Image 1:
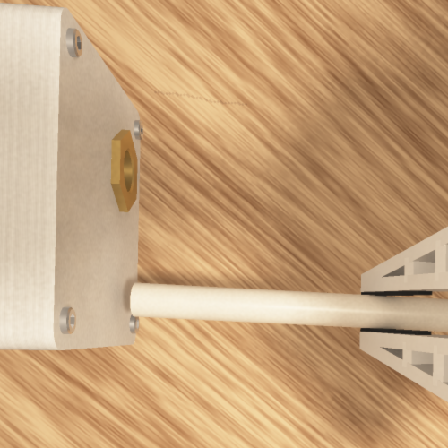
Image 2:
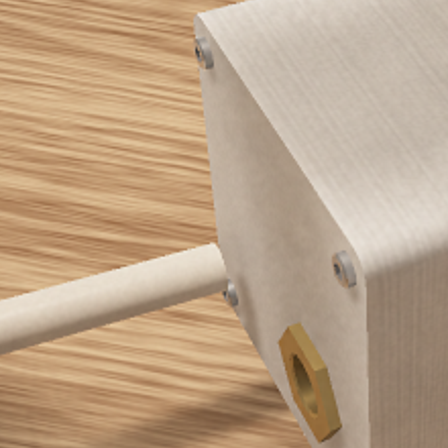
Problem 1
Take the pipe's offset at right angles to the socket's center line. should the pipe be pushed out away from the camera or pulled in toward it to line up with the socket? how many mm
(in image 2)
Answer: pulled in toward the camera, 21.7 mm
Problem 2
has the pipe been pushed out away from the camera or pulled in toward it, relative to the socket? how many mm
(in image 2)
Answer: pushed out away from the camera, 21.7 mm
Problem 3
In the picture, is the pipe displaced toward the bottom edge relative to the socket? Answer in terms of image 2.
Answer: No
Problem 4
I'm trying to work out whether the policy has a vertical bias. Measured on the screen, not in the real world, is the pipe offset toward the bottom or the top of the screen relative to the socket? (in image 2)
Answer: Top
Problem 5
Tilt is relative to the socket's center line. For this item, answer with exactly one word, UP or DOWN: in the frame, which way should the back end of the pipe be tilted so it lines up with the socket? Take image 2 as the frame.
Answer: DOWN
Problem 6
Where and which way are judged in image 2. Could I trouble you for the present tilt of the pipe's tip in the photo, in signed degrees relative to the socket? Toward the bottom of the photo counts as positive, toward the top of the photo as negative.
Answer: +3°
